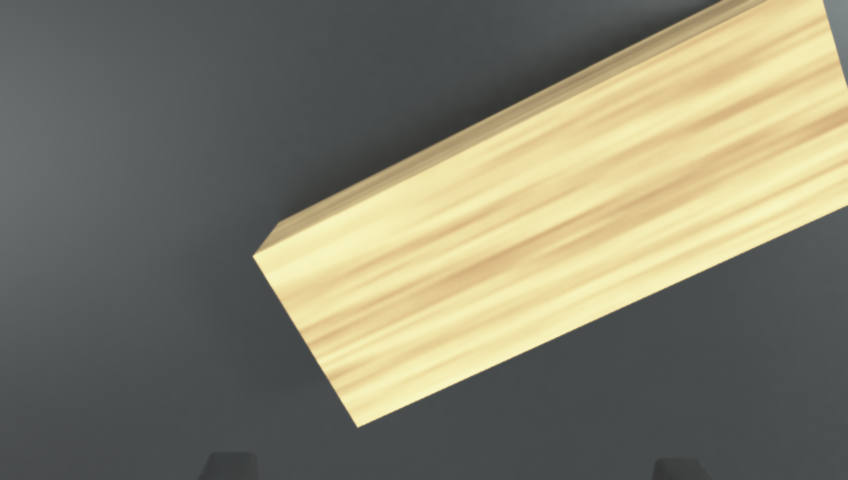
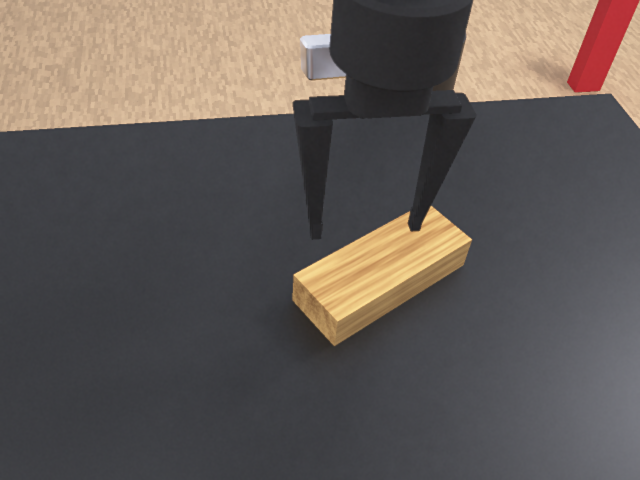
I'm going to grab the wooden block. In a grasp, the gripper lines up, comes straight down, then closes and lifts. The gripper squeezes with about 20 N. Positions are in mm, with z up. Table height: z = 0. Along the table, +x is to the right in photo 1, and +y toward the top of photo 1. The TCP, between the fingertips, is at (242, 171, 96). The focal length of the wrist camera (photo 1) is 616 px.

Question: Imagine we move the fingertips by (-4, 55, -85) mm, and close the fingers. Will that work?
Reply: No.
